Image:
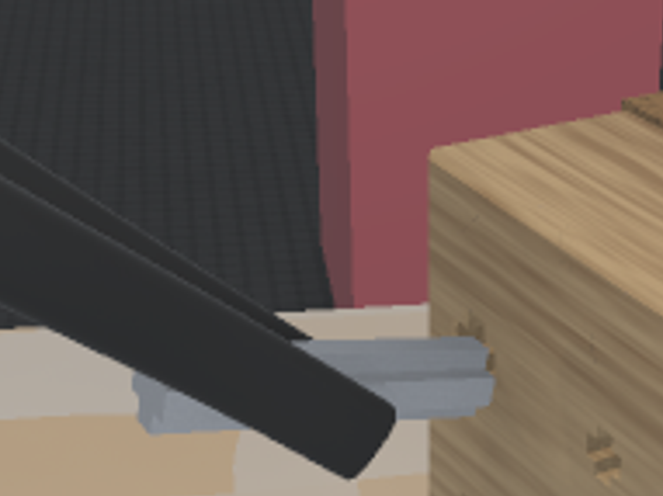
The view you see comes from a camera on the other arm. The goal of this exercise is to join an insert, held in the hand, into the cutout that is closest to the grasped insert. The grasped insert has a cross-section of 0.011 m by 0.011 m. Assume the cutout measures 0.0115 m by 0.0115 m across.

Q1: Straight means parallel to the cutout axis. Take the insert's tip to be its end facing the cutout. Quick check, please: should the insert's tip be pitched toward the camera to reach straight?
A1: Yes
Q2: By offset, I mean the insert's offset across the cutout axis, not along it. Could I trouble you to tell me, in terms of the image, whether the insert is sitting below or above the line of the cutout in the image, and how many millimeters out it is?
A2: Below, 4 mm
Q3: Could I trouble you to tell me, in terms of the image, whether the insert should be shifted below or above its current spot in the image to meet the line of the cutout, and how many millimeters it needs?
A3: Above, 4 mm
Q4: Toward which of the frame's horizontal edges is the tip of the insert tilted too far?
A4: Toward the bottom edge
